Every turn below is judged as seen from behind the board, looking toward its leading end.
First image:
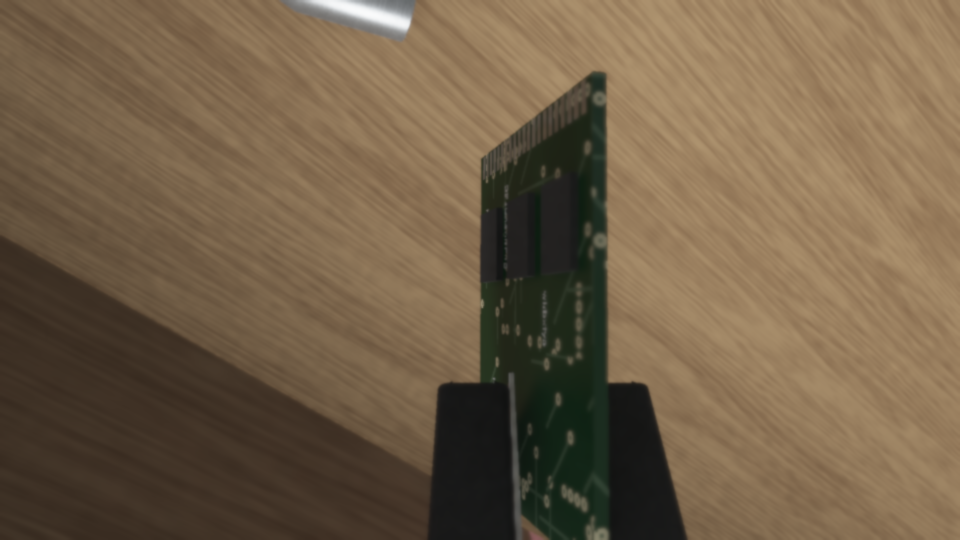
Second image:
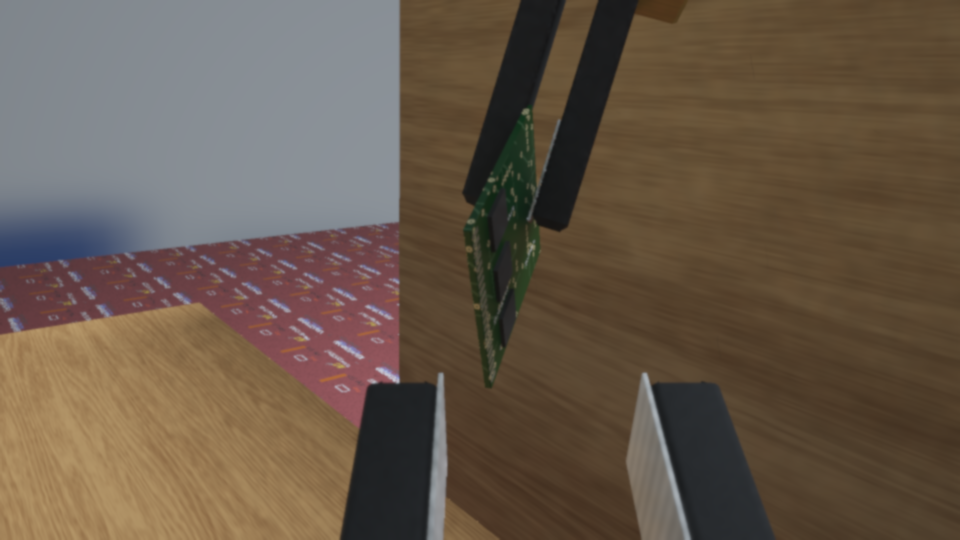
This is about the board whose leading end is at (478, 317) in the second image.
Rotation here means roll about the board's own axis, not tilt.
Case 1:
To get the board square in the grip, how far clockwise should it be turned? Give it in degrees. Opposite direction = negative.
-15
